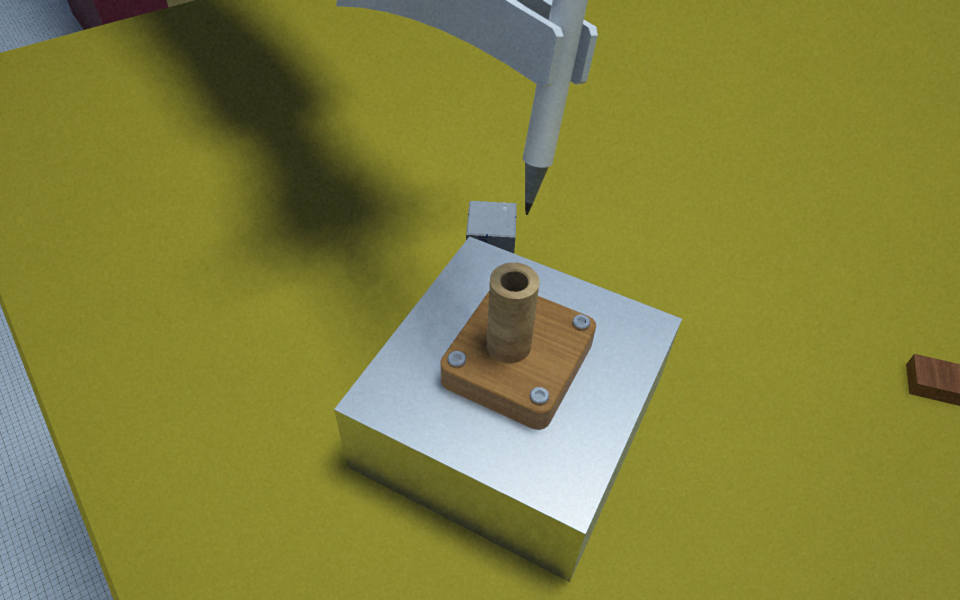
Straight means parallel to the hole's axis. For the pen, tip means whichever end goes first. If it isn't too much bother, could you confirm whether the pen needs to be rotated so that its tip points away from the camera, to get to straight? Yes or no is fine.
Yes
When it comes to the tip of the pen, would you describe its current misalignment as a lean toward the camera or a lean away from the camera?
Toward
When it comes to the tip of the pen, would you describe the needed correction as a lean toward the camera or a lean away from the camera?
Away
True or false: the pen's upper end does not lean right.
false
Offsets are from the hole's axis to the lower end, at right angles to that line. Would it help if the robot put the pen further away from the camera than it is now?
Yes
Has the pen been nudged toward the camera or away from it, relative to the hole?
Toward it
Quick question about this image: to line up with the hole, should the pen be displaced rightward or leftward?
It should be displaced leftward.
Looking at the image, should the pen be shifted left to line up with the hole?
Yes
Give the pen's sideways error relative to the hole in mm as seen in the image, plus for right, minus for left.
+1.7 mm
